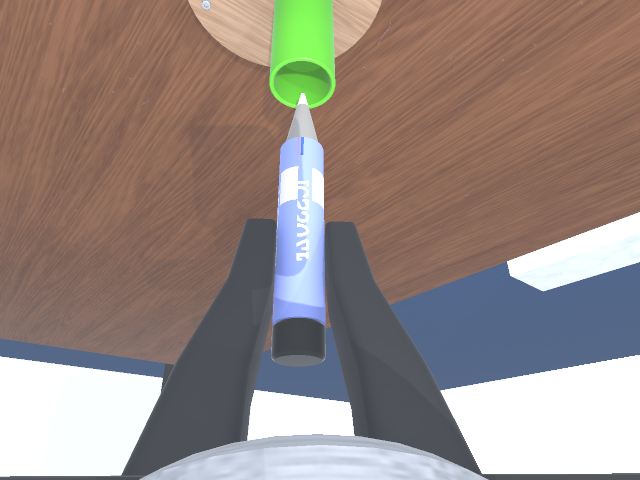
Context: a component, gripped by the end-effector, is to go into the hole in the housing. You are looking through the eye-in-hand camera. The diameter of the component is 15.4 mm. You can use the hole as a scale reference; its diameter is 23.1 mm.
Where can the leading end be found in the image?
(302, 94)
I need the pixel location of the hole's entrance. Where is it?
(302, 85)
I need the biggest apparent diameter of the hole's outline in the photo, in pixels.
57
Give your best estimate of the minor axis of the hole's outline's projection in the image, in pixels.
44
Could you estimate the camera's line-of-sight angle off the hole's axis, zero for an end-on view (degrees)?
42
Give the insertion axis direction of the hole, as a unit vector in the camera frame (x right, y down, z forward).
[-0.01, -0.88, 0.48]
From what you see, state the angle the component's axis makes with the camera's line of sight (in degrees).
43
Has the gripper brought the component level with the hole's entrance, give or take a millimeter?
no
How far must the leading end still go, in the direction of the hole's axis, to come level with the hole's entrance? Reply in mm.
8.9 mm
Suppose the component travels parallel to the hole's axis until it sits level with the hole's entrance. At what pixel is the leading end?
(303, 78)
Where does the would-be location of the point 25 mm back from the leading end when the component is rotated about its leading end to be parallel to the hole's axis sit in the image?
(302, 144)
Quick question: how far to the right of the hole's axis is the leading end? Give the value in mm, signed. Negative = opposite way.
0.3
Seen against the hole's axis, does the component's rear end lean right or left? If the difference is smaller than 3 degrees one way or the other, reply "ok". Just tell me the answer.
ok
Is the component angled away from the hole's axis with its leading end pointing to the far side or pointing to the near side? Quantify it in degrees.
0 degrees
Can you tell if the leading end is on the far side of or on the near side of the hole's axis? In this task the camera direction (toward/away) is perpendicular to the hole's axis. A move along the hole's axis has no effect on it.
near side
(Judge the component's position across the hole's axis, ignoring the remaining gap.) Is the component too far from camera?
No
